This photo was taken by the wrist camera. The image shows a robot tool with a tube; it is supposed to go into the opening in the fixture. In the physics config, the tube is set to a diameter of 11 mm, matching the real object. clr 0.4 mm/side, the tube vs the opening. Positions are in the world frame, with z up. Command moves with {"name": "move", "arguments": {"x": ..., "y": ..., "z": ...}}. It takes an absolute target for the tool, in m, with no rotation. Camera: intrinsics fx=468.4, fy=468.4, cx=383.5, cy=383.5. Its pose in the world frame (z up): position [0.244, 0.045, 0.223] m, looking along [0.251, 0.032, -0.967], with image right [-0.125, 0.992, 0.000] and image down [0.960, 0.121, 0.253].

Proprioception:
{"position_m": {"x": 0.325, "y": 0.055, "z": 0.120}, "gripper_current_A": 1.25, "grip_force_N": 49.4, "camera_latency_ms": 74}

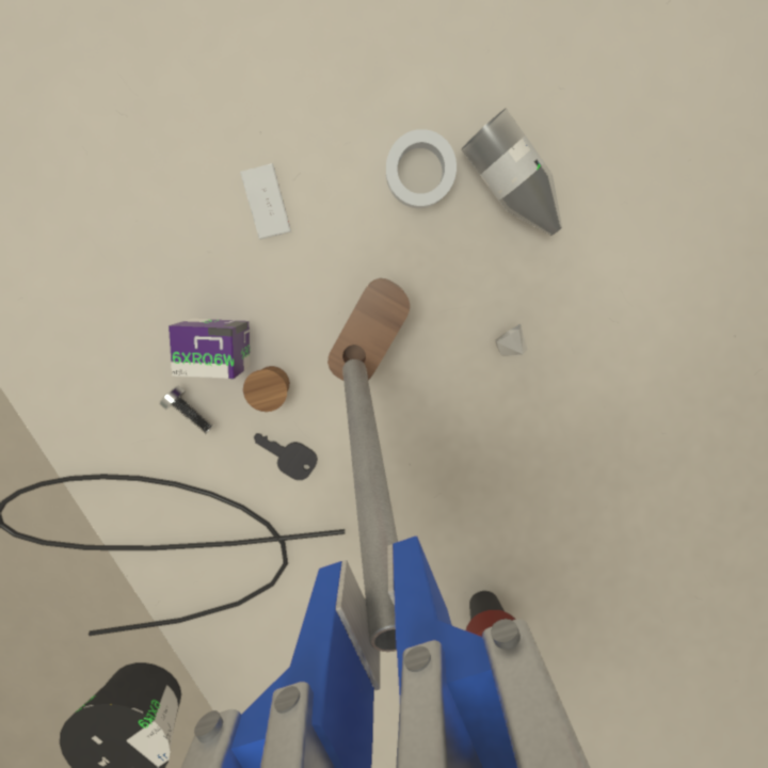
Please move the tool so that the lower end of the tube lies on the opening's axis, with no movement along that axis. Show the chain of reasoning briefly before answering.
Now at {"x": 0.325, "y": 0.055, "z": 0.120}
Move by {"x": -0.003, "y": -0.001, "z": 0.000}
x: 0.325 - 0.003 = 0.322
y: 0.055 - 0.001 = 0.054
z: 0.120 + 0.000 = 0.120
So: {"name": "move", "arguments": {"x": 0.322, "y": 0.054, "z": 0.120}}

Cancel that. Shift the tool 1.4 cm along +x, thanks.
{"name": "move", "arguments": {"x": 0.339, "y": 0.055, "z": 0.120}}
